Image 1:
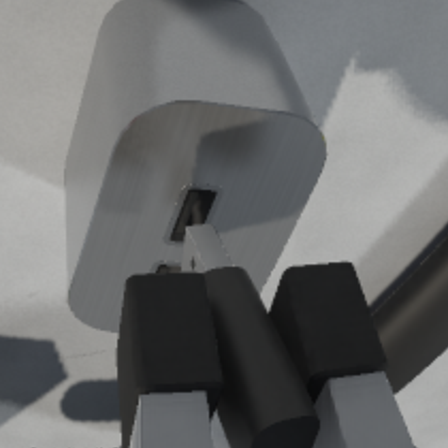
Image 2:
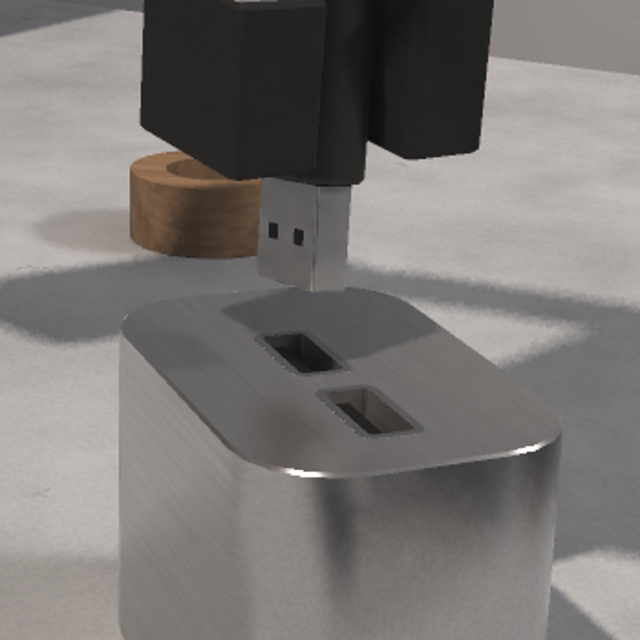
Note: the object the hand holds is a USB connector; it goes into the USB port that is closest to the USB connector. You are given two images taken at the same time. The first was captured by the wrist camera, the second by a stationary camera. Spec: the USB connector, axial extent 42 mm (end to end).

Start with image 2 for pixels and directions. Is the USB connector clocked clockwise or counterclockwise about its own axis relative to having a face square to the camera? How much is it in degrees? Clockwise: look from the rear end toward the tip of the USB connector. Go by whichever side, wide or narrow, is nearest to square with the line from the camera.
counterclockwise, 33°
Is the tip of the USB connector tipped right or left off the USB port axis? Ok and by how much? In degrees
left, 1°
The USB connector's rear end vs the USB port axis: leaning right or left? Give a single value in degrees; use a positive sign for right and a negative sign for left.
1
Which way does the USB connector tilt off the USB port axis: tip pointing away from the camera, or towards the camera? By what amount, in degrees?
towards, 9°
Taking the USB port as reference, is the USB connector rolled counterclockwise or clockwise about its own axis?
counterclockwise
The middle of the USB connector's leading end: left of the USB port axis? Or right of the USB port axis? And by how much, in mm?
left, 0.5 mm
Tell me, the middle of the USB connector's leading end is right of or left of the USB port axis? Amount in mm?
left, 0.5 mm
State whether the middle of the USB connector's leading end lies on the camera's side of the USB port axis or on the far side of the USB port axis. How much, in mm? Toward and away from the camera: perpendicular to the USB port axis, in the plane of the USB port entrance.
camera's side, 0.6 mm
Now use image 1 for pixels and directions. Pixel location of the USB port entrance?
[192, 216]
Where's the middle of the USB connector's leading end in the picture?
[195, 252]
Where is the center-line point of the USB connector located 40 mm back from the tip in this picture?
[276, 440]
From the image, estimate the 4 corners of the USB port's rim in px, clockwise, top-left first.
[188, 187], [218, 190], [196, 243], [168, 240]
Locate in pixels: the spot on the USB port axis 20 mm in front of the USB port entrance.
[211, 303]
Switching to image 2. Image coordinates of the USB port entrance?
[302, 353]
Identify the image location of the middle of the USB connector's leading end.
[299, 283]
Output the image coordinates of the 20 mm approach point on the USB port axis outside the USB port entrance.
[308, 184]
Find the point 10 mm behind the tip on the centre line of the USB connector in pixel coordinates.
[305, 195]
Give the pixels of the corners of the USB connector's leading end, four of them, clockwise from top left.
[255, 275], [288, 274], [345, 291], [311, 293]
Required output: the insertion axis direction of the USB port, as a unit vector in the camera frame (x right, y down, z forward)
[-0.07, 0.95, 0.29]
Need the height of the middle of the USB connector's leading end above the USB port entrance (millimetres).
8.6 mm
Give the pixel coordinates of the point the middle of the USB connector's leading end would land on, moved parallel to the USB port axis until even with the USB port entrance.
[297, 354]
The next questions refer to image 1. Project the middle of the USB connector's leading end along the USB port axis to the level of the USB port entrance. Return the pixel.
[188, 217]
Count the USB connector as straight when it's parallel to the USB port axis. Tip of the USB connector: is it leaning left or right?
Left.
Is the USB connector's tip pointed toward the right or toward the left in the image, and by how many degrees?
Toward the left, 8°
